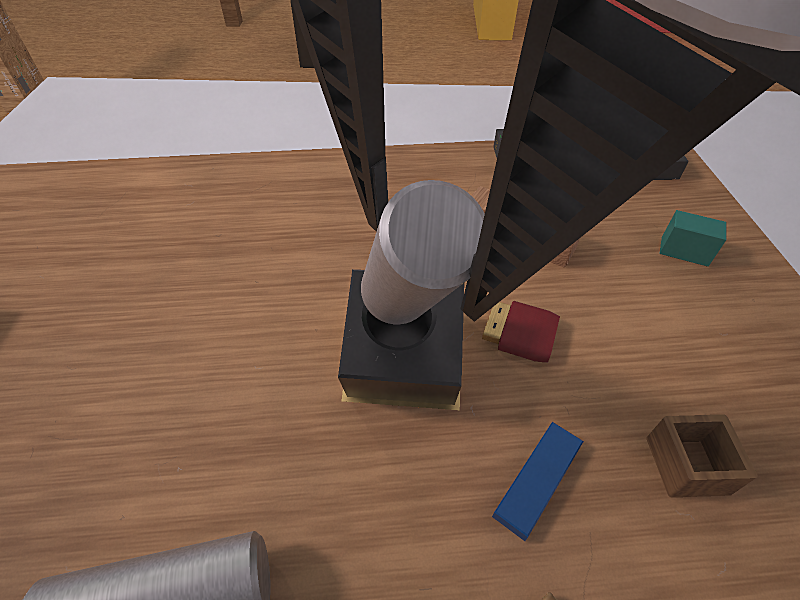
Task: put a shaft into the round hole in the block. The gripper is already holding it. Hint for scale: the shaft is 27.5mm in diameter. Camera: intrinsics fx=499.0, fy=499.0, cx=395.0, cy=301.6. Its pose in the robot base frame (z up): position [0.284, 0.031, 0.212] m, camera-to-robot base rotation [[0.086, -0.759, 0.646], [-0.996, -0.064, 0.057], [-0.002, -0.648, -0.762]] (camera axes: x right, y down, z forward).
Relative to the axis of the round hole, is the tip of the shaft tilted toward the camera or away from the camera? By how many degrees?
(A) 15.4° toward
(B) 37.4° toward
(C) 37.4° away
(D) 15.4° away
D
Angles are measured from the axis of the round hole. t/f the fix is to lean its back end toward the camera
false
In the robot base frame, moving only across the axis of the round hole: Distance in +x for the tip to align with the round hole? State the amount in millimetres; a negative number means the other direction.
0.7
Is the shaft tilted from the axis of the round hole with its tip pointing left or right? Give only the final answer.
Left
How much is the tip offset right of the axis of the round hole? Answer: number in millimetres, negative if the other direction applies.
-0.8
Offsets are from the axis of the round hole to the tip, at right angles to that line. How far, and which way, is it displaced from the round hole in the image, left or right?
0.8 mm left
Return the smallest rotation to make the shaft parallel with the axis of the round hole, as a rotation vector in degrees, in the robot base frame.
[-10, 14, -3]
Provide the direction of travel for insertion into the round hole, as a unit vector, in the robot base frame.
[0.28, 0.00, -0.96]
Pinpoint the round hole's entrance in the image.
(399, 314)
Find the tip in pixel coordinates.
(395, 289)
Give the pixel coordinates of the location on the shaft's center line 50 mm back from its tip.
(418, 258)
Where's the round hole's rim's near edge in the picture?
(400, 345)
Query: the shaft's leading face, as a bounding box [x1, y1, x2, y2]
[365, 260, 425, 319]
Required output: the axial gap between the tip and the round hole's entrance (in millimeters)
26.4 mm
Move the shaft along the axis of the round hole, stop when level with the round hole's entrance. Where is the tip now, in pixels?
(397, 316)
